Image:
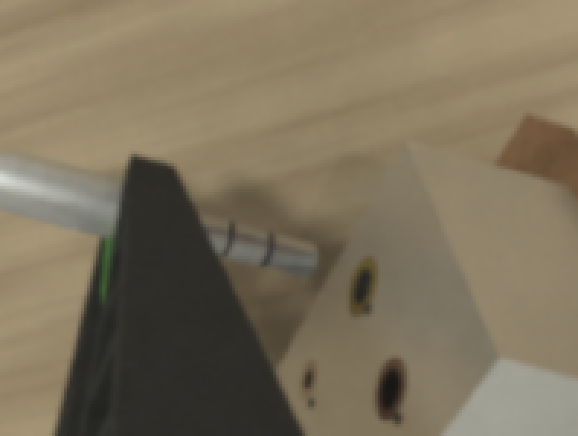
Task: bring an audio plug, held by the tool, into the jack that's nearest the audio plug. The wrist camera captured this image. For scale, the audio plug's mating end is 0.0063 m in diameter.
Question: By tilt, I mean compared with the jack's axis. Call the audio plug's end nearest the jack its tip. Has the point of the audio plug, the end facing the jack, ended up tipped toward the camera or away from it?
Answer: Away from it

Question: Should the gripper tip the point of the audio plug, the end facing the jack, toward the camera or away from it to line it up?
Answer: Toward the camera

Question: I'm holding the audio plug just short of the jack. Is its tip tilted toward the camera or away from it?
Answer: Away from the camera.

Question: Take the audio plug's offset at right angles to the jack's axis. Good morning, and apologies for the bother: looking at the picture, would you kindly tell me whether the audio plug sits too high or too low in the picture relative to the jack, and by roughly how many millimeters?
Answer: Too high, by 2 mm

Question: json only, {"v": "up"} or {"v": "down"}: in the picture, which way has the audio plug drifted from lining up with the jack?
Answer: {"v": "up"}

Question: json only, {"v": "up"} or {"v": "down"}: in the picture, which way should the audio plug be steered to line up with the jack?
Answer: {"v": "down"}
